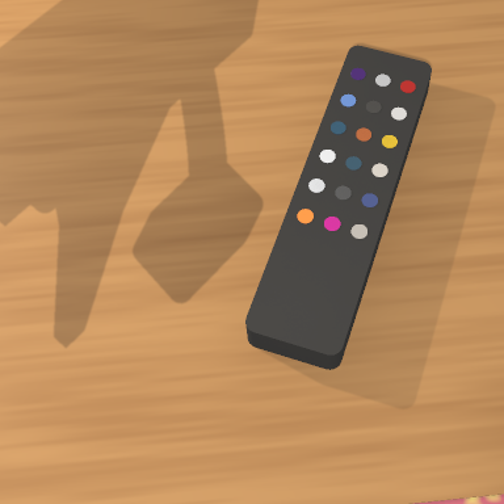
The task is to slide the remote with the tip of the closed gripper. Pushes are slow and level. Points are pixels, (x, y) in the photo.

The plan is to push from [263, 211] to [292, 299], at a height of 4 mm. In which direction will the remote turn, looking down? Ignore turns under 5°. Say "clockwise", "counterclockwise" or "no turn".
counterclockwise
